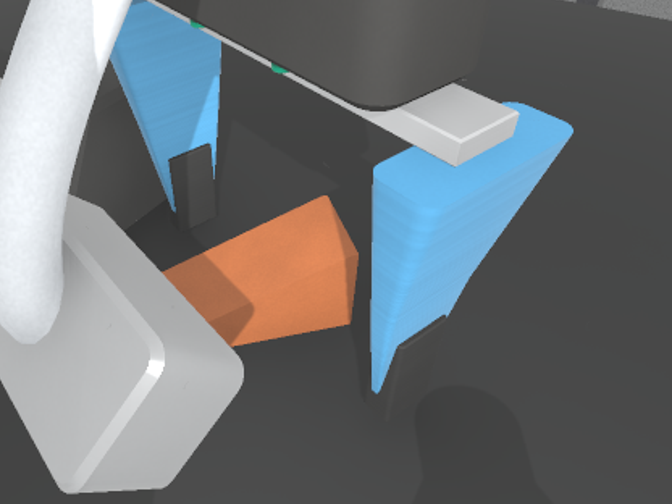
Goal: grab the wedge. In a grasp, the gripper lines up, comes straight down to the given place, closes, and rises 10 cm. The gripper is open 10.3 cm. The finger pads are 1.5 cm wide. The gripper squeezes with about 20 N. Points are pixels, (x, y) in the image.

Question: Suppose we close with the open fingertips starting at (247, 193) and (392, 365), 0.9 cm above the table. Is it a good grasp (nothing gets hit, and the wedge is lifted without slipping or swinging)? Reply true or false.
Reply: true
